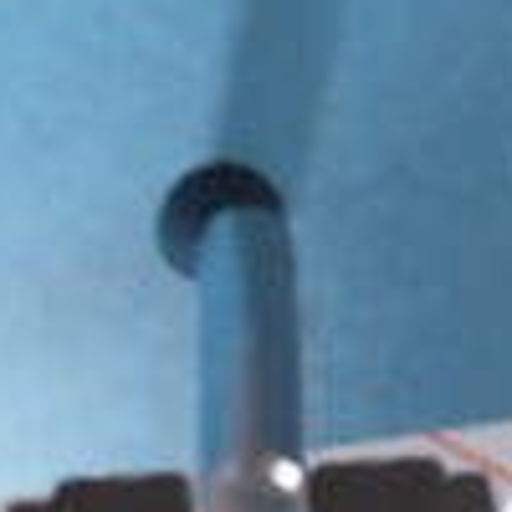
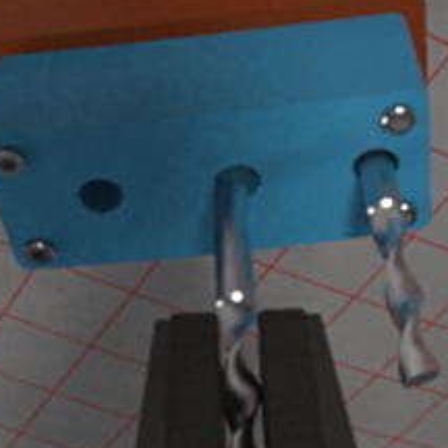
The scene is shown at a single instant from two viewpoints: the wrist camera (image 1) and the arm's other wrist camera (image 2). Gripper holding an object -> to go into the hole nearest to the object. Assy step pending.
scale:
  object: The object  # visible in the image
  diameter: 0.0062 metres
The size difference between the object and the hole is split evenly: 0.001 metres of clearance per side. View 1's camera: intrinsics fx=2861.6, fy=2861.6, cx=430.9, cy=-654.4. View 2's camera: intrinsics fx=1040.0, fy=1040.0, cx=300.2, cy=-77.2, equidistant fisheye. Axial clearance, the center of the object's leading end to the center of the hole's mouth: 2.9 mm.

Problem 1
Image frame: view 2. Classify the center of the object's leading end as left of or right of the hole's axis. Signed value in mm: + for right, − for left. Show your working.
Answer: Leading end at (229, 193), hole at (237, 183)
Gap along the axis ≈ 2.9 mm
Pushed straight in, it lands at (229, 182)
Its miss has a component of 8.5 px left
Scale that way ≈ 5.63 px/mm
Offset = 8.5 / 5.63 = 1.5 mm
So: -1.5

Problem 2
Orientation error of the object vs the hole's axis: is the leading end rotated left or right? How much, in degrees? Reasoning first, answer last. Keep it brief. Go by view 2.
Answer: Leading end at (229, 193)
50 mm back along its center line: (243, 418)
If it were straight, that would be at (242, 428)
The difference has a component of 1.6 px right
At about 7.18 px/mm, that's 1.6 / 7.18 = 0.2 mm
Its rear end leans asin(0.2 / 50) = 0° that way
So: 0°

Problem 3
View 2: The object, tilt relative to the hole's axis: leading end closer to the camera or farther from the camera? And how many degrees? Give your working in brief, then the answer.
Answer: Leading end at (229, 193)
50 mm back along its center line: (243, 418)
If it were straight, that would be at (242, 428)
The difference has a component of 10.3 px closer to the camera
At about 3.92 px/mm, that's 10.3 / 3.92 = 2.6 mm
Its rear end leans asin(2.6 / 50) = 3° that way, so its leading end points farther from the camera
So: 3° farther
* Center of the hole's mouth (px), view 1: (222, 224)
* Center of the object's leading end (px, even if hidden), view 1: (246, 247)
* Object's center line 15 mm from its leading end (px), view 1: (249, 376)
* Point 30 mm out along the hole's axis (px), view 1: (225, 471)
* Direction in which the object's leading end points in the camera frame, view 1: [-0.08, -0.19, 0.98]
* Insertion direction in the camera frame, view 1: [-0.08, -0.14, 0.99]
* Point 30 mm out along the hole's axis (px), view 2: (245, 310)
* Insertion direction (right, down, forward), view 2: [-0.08, -0.47, 0.88]
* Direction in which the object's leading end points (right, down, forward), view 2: [-0.09, -0.42, 0.90]
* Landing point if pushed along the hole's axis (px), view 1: (245, 226)
